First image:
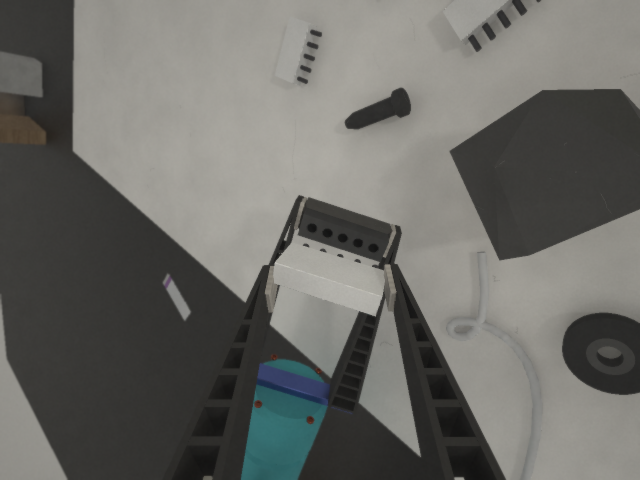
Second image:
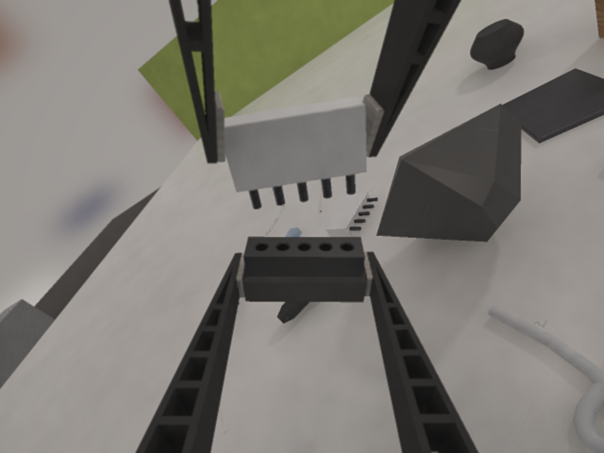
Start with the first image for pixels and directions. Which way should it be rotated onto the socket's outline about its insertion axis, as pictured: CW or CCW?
CW
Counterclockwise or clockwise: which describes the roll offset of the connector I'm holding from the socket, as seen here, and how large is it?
Counterclockwise, 5°.
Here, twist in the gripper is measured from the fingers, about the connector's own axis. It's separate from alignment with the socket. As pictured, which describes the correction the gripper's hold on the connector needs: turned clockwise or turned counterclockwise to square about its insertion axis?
It needs to be turned counterclockwise.
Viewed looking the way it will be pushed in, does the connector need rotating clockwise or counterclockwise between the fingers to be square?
counterclockwise
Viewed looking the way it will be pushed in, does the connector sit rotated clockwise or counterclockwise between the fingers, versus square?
clockwise
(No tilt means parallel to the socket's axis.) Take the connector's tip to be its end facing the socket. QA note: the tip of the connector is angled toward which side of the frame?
Right
